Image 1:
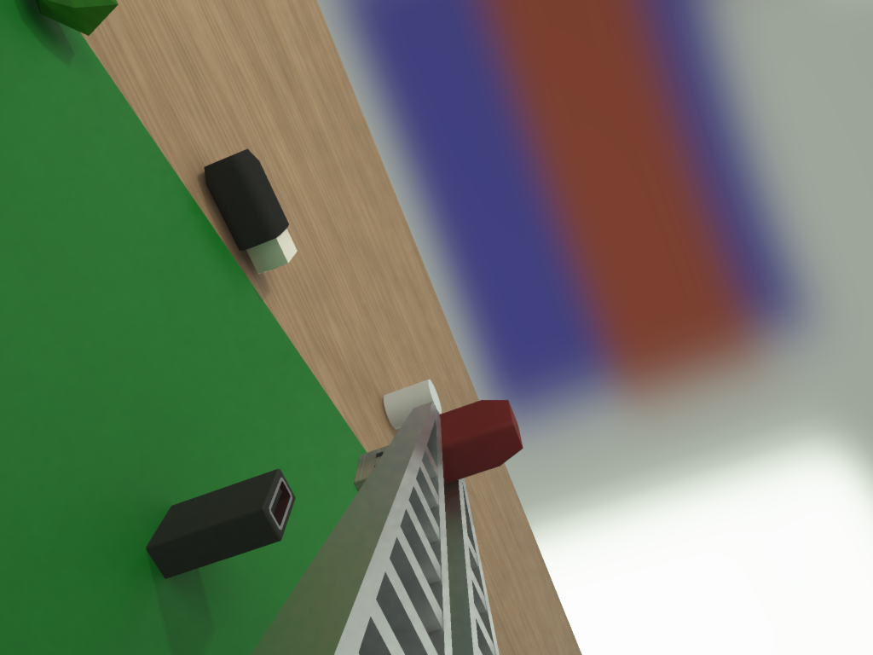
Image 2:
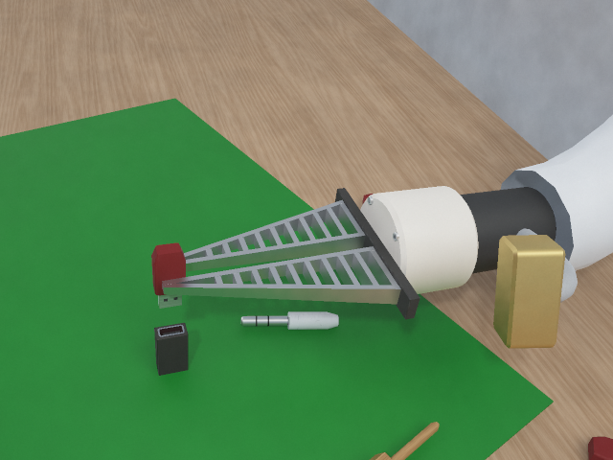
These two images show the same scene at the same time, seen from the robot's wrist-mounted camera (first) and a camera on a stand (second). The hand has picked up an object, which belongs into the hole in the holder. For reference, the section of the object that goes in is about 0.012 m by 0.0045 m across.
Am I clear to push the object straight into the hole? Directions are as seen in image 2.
Yes. It's lined up and straight, so guide it straight in.
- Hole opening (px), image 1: (280, 502)
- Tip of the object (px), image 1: (359, 476)
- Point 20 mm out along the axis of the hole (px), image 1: (358, 476)
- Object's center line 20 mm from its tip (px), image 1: (439, 449)
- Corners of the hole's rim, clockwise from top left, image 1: (282, 480), (290, 496), (279, 527), (270, 510)
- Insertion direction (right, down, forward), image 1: [-0.93, 0.34, 0.13]
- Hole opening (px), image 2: (171, 330)
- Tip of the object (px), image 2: (170, 304)
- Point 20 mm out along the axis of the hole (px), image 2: (170, 304)
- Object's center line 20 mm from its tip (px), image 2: (169, 276)
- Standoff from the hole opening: 20 mm
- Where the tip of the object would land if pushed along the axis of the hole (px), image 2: (171, 330)
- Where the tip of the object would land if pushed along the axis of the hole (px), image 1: (281, 502)
